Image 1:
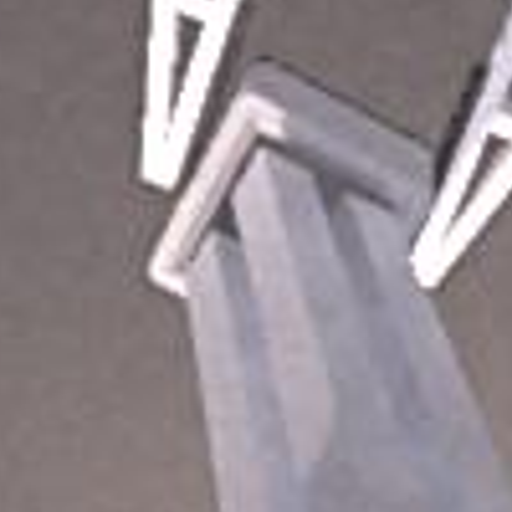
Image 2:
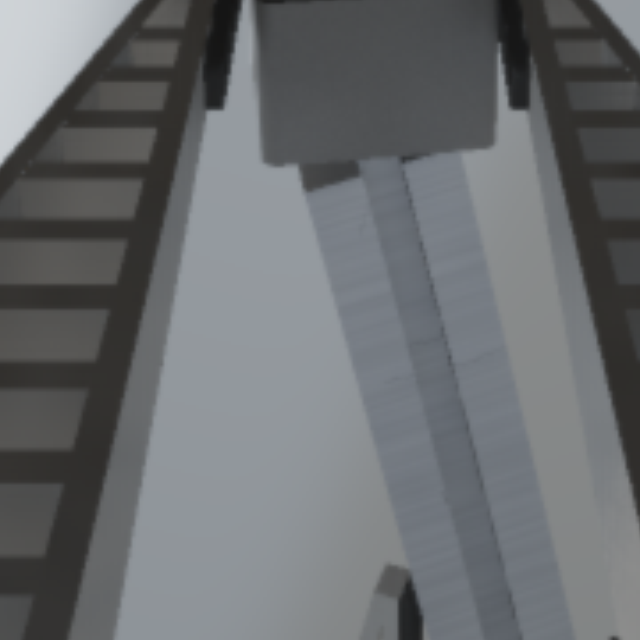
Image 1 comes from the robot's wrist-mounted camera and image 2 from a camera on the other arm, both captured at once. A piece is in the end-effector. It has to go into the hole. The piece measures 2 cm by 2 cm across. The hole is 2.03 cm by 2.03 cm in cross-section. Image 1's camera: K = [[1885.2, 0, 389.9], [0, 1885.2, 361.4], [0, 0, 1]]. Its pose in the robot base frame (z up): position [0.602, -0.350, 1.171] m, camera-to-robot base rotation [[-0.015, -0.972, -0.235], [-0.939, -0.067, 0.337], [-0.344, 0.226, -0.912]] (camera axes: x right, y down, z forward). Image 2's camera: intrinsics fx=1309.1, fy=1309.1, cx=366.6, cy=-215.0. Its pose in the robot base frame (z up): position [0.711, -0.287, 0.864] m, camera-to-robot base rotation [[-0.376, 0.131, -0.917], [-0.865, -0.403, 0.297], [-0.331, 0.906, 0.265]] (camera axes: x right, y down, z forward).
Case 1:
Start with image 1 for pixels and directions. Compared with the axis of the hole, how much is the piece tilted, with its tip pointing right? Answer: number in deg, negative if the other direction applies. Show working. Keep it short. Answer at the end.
Tip at (289, 245)
50 mm back along its center line: (342, 431)
If it were straight, that would be at (255, 387)
The difference has a component of 95.3 px right
At about 9.5 px/mm, that's 95.3 / 9.5 = 10.0 mm
Its rear end leans asin(10.0 / 50) = 12° that way, so its tip points left
=> -12
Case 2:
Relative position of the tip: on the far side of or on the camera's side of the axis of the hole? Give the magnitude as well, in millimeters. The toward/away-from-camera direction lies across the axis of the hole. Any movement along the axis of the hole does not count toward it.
0.0 mm
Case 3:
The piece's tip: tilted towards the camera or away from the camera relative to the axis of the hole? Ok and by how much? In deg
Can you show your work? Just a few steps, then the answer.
Tip at (289, 245)
50 mm back along its center line: (342, 431)
If it were straight, that would be at (255, 387)
The difference has a component of 26.6 px away from the camera
At about 8.78 px/mm, that's 26.6 / 8.78 = 3.0 mm
Its rear end leans asin(3.0 / 50) = 3° that way, so its tip points towards the camera
=> 3 degrees towards
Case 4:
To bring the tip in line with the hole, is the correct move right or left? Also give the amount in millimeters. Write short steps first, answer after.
Tip at (289, 245), hole at (290, 235)
Gap along the axis ≈ 4.4 mm
Pushed straight in, it lands at (291, 235)
Its miss has a component of 1.2 px right
Scale that way ≈ 7.62 px/mm
Offset = 1.2 / 7.62 = 0.2 mm
=> 0.2 mm left
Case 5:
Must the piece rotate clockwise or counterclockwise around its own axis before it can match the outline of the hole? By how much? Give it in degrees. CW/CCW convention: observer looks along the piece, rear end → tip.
2 degrees counterclockwise
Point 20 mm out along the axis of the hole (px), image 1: (278, 283)
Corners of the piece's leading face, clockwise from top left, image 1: (260, 146), (393, 215), (316, 339), (183, 276)
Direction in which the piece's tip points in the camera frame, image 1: [-0.16, -0.45, 0.88]
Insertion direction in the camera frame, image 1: [0.02, -0.35, 0.93]
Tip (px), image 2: (368, 128)
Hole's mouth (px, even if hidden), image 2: (366, 98)
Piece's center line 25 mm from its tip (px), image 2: (408, 285)
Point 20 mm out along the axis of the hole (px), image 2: (368, 233)
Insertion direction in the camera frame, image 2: [-0.01, -0.96, -0.27]
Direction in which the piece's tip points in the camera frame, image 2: [-0.22, -0.93, -0.29]
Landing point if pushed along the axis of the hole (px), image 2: (367, 98)
